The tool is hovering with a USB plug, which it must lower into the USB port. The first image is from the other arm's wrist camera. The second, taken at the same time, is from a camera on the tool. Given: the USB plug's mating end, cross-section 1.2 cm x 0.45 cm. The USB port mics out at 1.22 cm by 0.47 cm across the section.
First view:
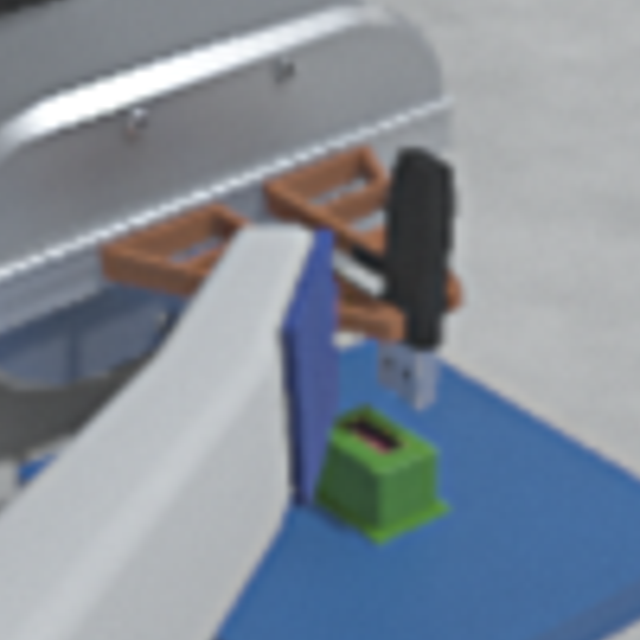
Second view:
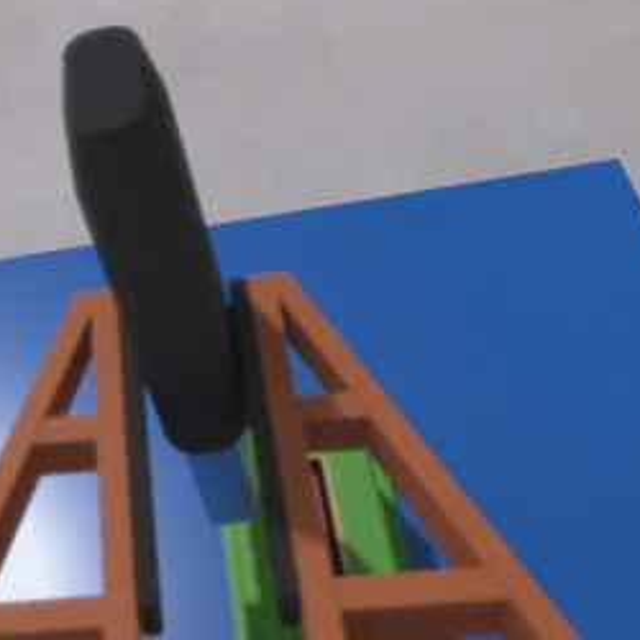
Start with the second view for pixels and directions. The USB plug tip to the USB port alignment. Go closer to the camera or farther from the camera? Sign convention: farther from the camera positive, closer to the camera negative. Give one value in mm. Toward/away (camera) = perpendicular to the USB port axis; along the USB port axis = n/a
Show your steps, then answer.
The second view: leading end at (228, 463), USB port at (307, 519)
The first view: leading end at (405, 392), USB port at (373, 436)
Let g be the gap along the axis, d the offset away from the second view's camera, and s the offset to the right in the second view
s ≈ -5.8 mm
In the second view it looks 5.6 mm out along the axis: 0.48 g + 0.88 d + 0.04 s = 5.6
In the first view it looks 8.2 mm out along the axis: 0.85 g - 0.38 d - 0.36 s = 8.2
Solving: g = 8.2 mm, d = 2.2 mm
=> -2.2

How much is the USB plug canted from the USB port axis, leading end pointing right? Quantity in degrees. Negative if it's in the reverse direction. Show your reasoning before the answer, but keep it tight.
Leading end at (228, 463)
30 mm back along its center line: (155, 241)
If it were straight, that would be at (171, 247)
The difference has a component of 13.8 px left
At about 13.19 px/mm, that's 13.8 / 13.19 = 1.0 mm
Its top leans asin(1.0 / 30) = 2° that way, so its leading end points right
=> +2

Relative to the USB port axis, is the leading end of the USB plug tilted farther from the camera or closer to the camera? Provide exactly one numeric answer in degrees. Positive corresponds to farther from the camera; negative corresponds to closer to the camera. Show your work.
Leading end at (228, 463)
30 mm back along its center line: (155, 241)
If it were straight, that would be at (171, 247)
The difference has a component of 9.8 px farther from the camera
At about 10.07 px/mm, that's 9.8 / 10.07 = 1.0 mm
Its top leans asin(1.0 / 30) = 2° that way, so its leading end points closer to the camera
=> -2

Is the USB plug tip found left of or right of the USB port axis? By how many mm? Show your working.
Leading end at (228, 463), USB port at (307, 519)
Gap along the axis ≈ 8.1 mm
Pushed straight in, it lands at (240, 510)
Its miss has a component of 62.8 px left
Scale that way ≈ 10.75 px/mm
Offset = 62.8 / 10.75 = 5.8 mm
=> 5.8 mm left
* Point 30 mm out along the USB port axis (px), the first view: (375, 292)
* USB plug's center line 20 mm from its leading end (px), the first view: (413, 296)
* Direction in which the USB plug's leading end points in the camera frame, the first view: [-0.12, 0.85, 0.51]
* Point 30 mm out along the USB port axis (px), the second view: (267, 321)
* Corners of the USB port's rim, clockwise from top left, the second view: (271, 463), (320, 457), (346, 581), (292, 588)
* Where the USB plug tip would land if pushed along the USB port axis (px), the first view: (404, 429)

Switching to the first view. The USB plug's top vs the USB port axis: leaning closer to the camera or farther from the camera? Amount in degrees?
0 degrees
